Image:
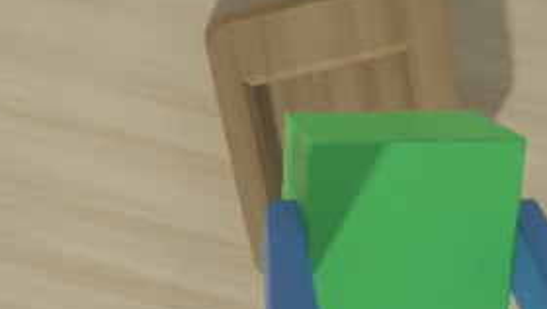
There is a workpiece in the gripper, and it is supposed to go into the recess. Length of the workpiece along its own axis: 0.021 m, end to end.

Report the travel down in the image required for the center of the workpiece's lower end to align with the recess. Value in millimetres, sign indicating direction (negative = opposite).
1.0

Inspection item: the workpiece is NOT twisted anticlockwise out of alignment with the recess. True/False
True

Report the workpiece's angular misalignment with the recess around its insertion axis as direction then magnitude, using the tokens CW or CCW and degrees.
CW 13

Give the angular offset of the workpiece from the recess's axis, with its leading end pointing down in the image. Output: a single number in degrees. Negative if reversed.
2

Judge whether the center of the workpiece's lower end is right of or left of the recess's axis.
left

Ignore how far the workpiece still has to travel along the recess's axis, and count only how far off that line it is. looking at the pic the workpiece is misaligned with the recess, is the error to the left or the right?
to the left
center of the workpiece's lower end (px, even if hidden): (373, 201)
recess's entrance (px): (344, 144)
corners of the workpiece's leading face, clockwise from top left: (288, 114), (469, 113), (454, 284), (282, 286)
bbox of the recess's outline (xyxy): [254, 52, 431, 231]
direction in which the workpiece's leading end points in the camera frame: [-0.03, -0.27, 0.96]
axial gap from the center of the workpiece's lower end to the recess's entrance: 41.1 mm
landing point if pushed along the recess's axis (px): (328, 139)
